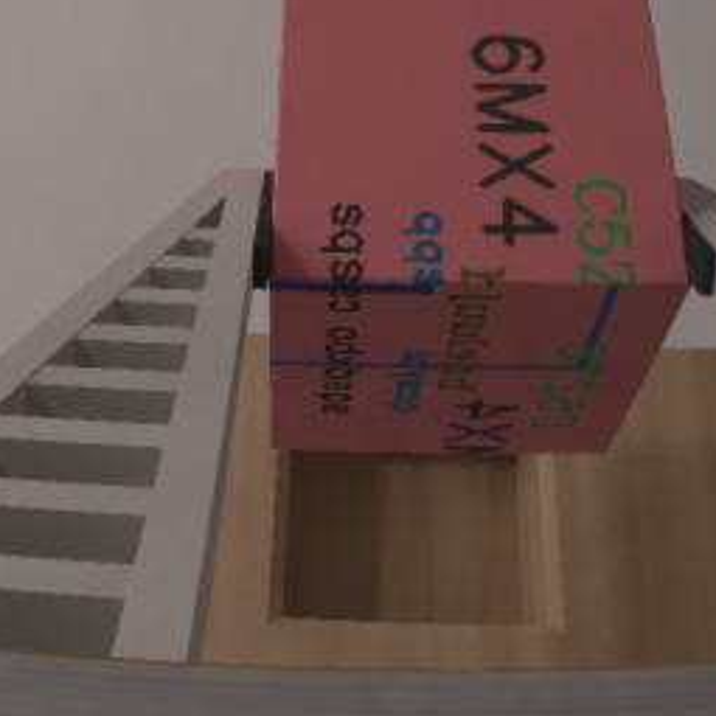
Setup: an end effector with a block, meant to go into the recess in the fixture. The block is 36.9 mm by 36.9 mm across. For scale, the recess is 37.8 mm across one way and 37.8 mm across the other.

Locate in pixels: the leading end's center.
[437, 306]

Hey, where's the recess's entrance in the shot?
[417, 501]

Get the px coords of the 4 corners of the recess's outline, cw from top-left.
[293, 388], [536, 397], [550, 619], [282, 612]

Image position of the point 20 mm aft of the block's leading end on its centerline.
[455, 216]

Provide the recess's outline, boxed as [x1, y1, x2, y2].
[282, 388, 550, 619]

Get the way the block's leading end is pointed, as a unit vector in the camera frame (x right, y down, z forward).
[0.01, 0.64, 0.77]

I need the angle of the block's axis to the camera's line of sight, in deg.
29 degrees

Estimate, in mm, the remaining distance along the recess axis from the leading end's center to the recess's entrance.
54.1 mm

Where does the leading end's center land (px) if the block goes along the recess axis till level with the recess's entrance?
[393, 518]

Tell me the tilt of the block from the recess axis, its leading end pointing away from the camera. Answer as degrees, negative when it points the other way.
8

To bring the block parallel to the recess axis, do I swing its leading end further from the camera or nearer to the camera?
nearer

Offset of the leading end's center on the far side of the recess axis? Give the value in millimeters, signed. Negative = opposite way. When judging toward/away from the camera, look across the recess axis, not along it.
-3.6

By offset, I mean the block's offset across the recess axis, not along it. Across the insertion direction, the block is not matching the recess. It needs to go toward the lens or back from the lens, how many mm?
Back from the lens, 3.6 mm.

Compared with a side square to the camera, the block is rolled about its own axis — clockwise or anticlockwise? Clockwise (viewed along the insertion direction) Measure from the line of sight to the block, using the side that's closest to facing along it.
anticlockwise

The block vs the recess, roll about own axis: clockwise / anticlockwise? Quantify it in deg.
anticlockwise, 1 degree

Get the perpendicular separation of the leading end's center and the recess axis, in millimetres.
4.6 mm
